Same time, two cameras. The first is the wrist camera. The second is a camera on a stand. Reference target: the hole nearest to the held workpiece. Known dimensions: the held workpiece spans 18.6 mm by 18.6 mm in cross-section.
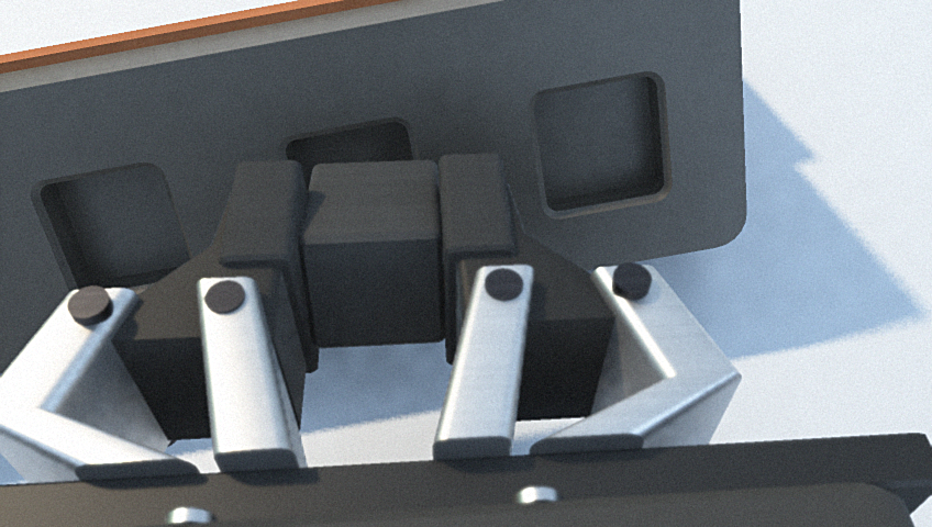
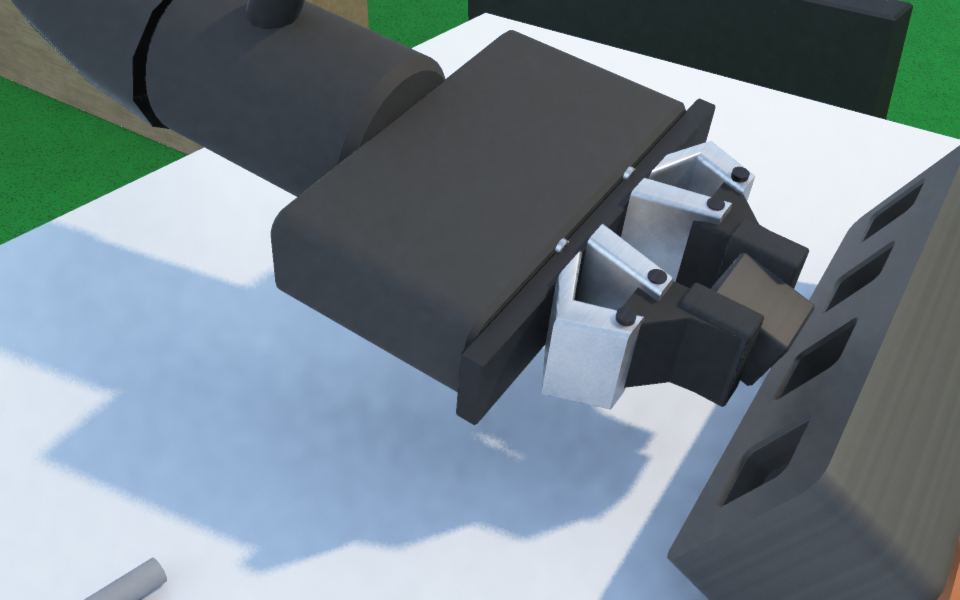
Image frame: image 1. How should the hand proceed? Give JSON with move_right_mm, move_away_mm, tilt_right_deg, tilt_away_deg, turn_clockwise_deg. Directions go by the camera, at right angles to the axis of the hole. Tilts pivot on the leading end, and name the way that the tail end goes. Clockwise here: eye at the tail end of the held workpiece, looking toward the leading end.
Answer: {"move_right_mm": -4.1, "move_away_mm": 0.0, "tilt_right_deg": -4, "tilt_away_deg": -10, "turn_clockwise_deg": -9}

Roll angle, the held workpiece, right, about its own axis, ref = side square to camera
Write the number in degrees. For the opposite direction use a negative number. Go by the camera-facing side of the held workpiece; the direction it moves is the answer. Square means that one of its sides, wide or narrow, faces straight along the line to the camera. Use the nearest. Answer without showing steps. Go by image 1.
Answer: -6
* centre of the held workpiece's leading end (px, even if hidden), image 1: (379, 213)
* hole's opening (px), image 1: (357, 191)
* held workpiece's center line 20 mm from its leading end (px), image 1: (375, 287)
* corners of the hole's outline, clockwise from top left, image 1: (281, 143), (405, 121), (429, 236), (312, 257)
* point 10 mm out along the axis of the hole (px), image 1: (352, 212)
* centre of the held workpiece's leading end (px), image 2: (783, 347)
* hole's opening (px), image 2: (815, 359)
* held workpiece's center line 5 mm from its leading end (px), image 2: (766, 334)
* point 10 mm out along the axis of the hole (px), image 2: (786, 330)
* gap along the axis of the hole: 7.9 mm
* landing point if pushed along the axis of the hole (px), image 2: (806, 370)
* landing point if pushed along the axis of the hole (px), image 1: (381, 196)
